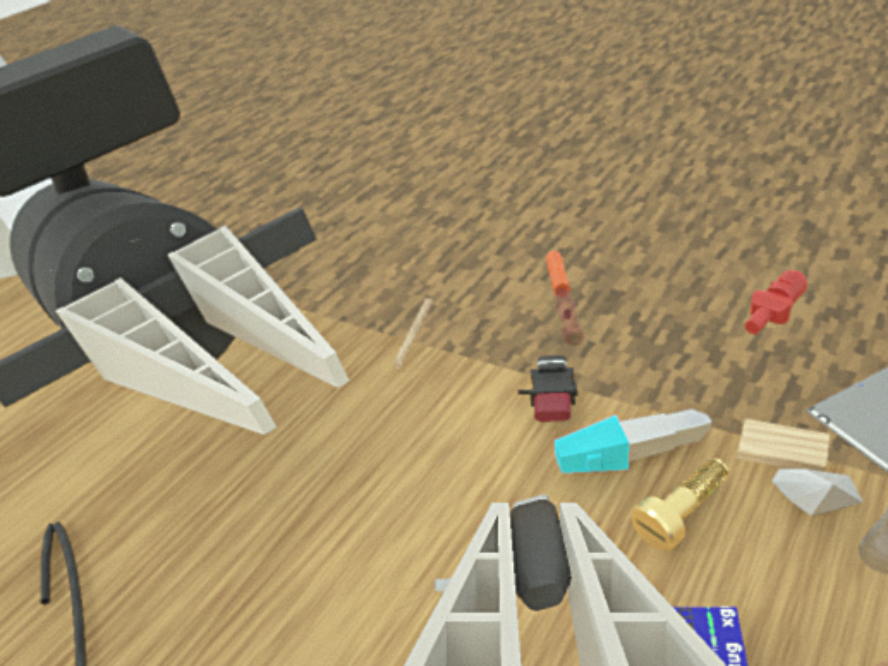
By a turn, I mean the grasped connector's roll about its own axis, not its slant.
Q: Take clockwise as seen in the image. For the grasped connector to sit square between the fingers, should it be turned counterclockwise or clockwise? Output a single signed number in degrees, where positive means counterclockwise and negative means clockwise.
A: -17
